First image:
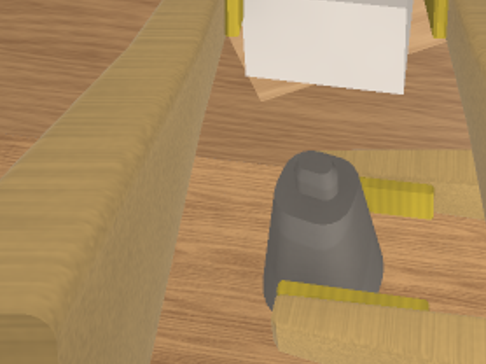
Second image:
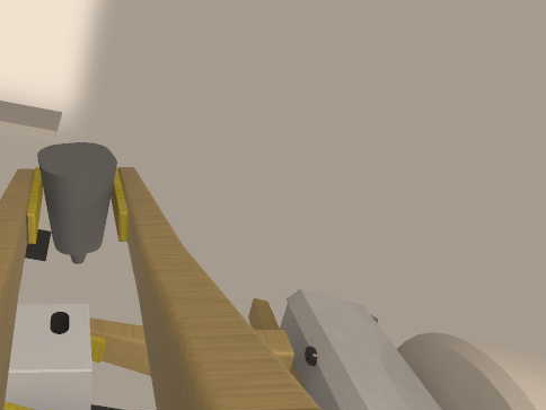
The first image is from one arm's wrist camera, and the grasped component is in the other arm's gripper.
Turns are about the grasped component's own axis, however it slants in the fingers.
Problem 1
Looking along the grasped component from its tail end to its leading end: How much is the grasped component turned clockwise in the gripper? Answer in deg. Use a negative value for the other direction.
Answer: -11
